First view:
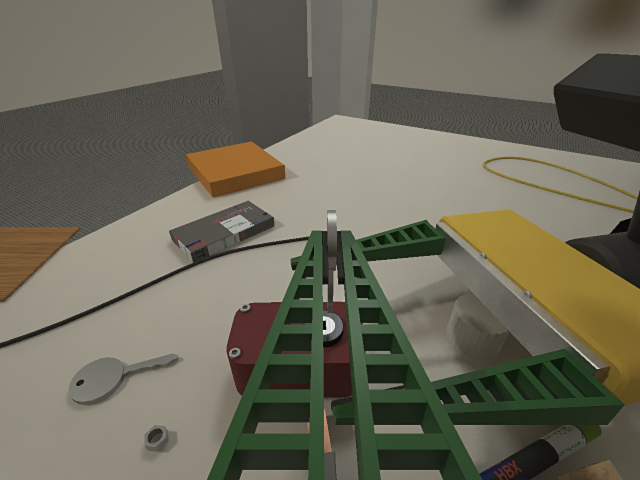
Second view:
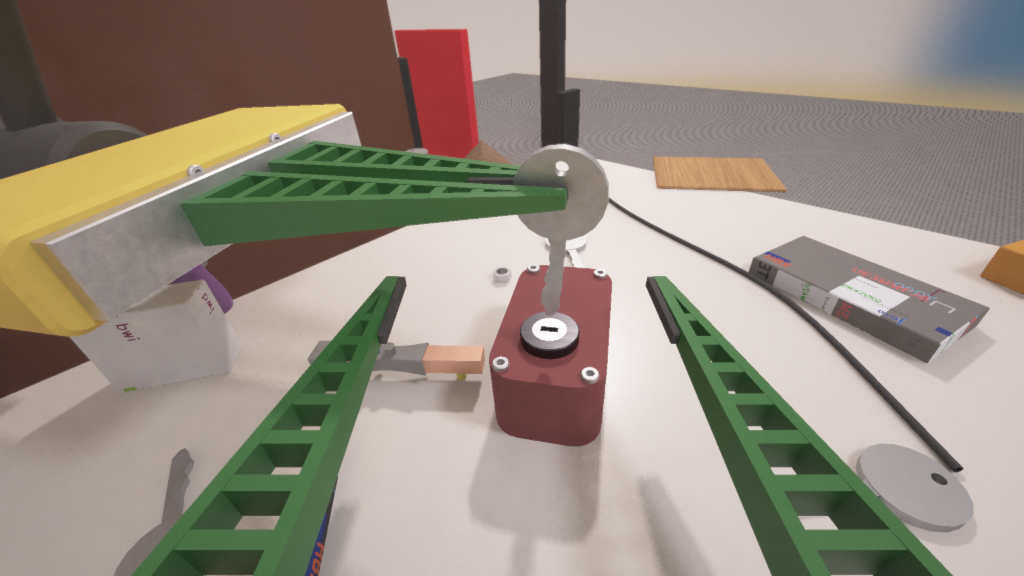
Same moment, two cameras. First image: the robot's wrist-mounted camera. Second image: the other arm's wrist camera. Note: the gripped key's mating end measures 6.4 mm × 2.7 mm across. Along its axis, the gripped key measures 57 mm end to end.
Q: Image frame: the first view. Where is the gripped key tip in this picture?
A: [330, 311]
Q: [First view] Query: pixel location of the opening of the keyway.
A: [323, 325]
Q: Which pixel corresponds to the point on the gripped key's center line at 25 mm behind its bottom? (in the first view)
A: [330, 272]
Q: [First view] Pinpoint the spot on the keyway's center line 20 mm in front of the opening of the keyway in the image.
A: [323, 298]
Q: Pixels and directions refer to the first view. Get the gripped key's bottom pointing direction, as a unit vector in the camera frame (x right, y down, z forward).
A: [0.00, 0.86, 0.52]
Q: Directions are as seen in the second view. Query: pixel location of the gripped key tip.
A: [549, 313]
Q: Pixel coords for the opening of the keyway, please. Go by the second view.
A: [549, 329]
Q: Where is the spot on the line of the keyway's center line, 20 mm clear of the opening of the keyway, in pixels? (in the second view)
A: [549, 283]
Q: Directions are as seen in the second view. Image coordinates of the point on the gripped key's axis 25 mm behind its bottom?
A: [554, 250]
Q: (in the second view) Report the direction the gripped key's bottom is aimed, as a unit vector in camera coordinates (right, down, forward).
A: [-0.02, 0.81, 0.59]
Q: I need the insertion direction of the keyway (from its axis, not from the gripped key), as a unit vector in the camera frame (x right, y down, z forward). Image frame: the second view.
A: [0.06, 0.82, 0.57]
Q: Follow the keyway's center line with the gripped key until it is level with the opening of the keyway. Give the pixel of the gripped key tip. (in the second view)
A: [549, 335]
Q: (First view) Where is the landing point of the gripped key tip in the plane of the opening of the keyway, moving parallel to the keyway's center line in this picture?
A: [329, 324]
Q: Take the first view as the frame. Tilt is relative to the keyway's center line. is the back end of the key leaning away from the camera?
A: yes
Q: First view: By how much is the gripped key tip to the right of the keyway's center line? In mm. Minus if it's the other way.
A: 3
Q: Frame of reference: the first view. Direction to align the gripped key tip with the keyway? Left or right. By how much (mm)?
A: left, 3 mm
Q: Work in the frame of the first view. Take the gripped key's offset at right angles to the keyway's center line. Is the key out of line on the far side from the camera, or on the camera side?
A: On the far side from the camera, 1 mm.
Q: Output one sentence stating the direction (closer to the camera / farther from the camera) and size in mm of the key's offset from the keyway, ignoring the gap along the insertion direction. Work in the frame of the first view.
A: The key is 1 mm farther from the camera.
